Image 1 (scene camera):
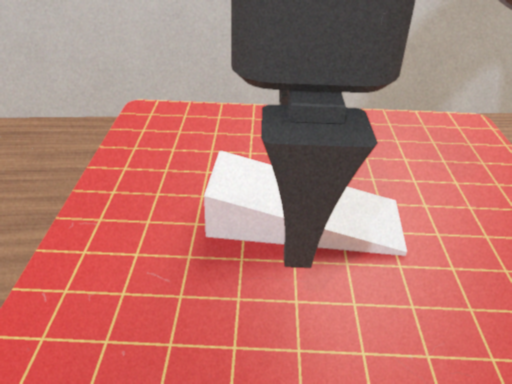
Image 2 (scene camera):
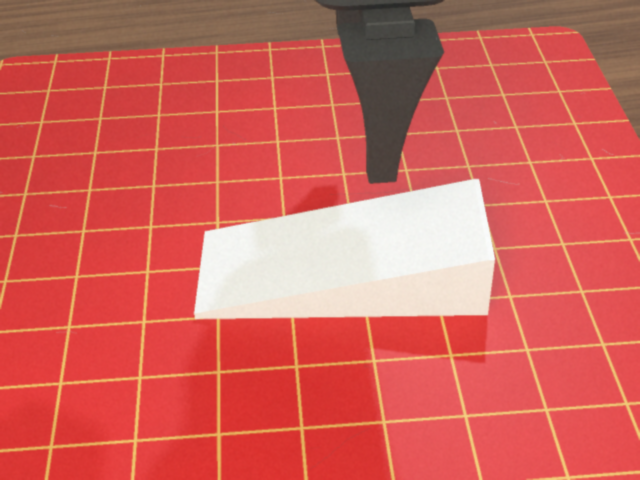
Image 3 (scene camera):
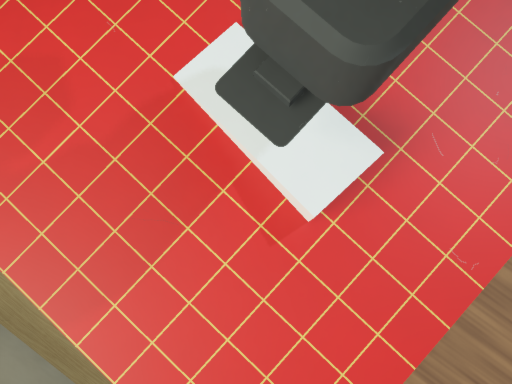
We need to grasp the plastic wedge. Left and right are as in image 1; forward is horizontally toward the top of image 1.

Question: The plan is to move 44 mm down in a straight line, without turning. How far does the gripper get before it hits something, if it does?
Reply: About 36 mm
